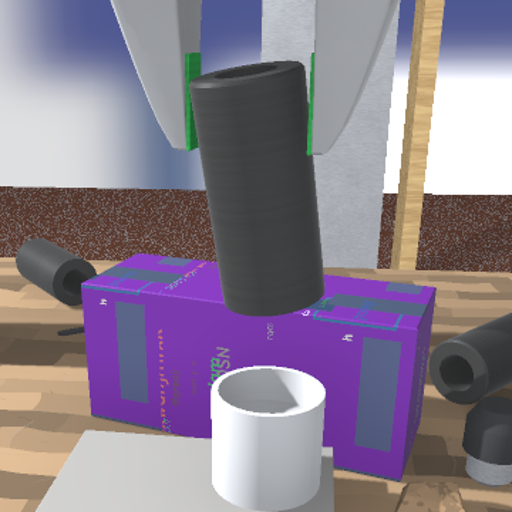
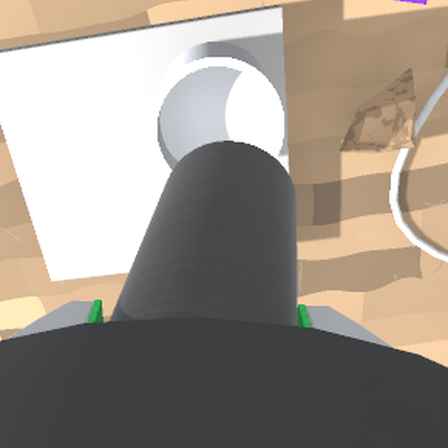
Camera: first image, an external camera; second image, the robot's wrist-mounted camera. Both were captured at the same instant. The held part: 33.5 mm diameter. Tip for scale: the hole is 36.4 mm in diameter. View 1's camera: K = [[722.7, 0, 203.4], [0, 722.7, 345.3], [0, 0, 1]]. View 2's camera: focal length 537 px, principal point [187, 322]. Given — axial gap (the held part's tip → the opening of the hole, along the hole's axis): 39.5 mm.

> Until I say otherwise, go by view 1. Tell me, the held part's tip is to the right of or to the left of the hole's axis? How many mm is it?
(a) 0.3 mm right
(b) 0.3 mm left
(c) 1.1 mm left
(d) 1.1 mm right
d
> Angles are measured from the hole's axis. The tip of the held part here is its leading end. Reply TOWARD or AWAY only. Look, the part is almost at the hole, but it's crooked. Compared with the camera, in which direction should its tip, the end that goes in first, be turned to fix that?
TOWARD
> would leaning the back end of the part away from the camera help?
yes
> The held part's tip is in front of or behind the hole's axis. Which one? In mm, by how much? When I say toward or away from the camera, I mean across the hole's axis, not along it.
in front, 8.8 mm
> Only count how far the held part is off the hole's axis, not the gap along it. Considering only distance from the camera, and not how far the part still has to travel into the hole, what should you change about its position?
Move it farther from the camera
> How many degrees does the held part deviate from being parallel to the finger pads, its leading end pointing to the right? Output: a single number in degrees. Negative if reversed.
7
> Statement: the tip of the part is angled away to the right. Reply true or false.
true
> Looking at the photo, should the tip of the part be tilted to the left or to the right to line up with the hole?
To the left.
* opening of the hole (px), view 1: [268, 389]
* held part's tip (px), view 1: [273, 294]
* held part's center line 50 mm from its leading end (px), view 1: [254, 141]
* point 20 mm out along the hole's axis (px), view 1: [269, 338]
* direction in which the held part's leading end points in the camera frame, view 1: [0.16, 0.88, 0.45]
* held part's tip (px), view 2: [228, 206]
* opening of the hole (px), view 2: [216, 131]
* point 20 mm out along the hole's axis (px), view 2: [217, 150]
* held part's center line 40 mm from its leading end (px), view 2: [209, 303]
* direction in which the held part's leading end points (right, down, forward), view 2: [0.15, -0.64, 0.76]
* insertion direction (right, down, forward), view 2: [0.03, -0.55, 0.83]
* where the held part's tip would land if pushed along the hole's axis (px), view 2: [224, 159]
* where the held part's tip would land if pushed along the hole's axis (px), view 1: [270, 400]
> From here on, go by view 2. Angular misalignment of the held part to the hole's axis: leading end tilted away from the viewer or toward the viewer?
toward
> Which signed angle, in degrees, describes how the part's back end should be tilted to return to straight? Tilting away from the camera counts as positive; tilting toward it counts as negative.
-6°
